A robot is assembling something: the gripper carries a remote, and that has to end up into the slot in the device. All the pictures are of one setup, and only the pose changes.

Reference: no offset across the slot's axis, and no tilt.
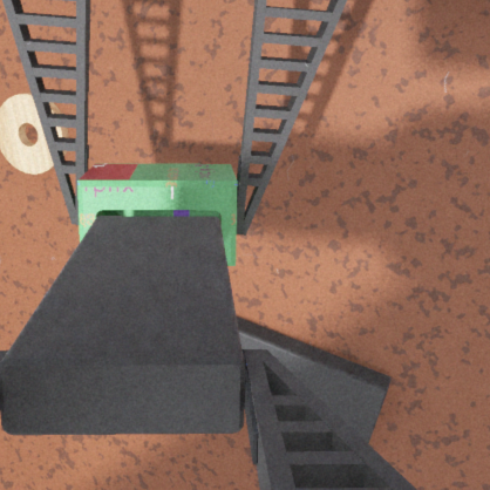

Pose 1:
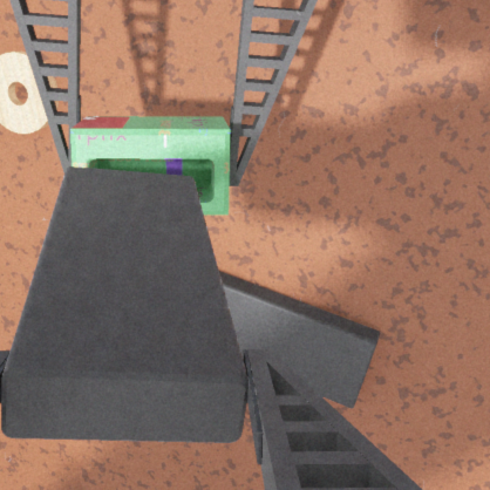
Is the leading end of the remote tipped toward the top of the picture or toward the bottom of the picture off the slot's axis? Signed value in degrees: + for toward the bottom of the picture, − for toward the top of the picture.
-7.2
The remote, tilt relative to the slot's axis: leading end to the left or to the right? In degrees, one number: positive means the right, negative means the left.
-3.8
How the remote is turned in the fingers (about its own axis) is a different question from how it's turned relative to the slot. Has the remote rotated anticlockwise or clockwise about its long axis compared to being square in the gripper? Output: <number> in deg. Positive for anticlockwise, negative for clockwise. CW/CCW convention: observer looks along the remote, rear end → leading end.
-6.2
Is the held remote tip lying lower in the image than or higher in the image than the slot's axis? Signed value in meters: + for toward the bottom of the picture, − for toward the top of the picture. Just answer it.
0.0010
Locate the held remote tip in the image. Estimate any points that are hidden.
(129, 191)
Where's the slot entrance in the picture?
(152, 180)
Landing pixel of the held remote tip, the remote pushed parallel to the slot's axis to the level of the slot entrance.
(132, 183)

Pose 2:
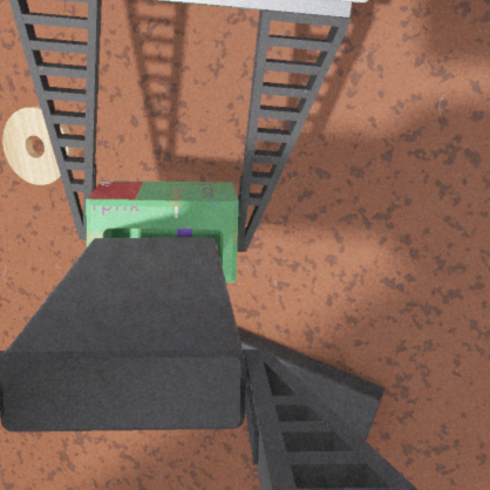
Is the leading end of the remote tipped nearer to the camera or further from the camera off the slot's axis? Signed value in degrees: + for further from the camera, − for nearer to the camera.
4.4
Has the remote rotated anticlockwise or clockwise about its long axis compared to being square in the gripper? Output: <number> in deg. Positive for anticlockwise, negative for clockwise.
0.0
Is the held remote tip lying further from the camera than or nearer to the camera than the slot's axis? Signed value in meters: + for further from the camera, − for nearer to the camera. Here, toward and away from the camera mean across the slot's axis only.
-0.0007
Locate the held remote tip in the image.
(154, 257)
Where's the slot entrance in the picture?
(163, 249)
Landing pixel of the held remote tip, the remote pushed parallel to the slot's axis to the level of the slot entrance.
(156, 246)

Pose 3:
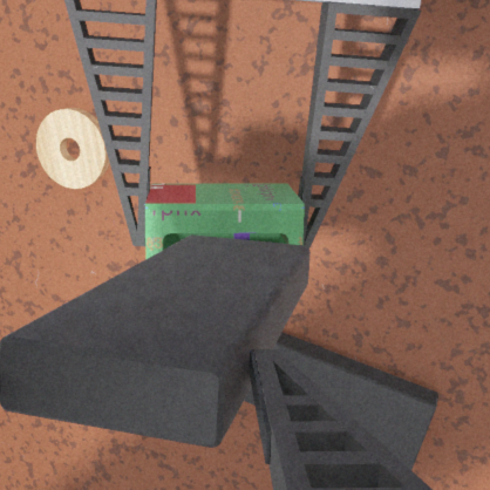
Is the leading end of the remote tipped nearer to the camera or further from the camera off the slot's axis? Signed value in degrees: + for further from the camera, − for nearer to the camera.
8.1
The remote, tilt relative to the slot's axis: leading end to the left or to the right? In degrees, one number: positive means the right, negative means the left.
15.5
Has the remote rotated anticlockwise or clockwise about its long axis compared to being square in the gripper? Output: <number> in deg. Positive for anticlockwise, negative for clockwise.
-2.4
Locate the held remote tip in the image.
(246, 260)
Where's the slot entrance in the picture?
(225, 255)
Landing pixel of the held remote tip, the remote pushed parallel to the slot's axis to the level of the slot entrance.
(245, 254)
